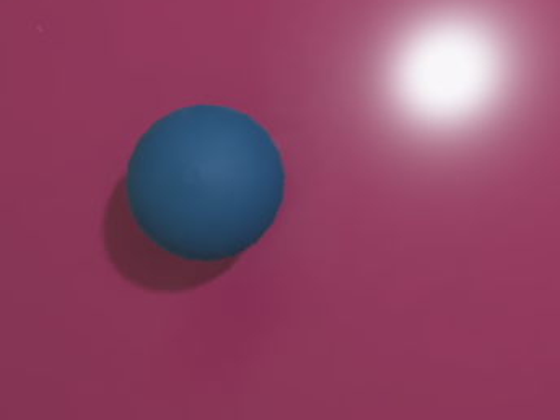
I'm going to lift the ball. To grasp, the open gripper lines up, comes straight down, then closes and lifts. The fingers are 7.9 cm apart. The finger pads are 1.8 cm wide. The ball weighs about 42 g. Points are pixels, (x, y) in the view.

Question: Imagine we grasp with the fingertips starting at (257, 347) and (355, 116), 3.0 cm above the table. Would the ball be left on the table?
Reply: Yes.
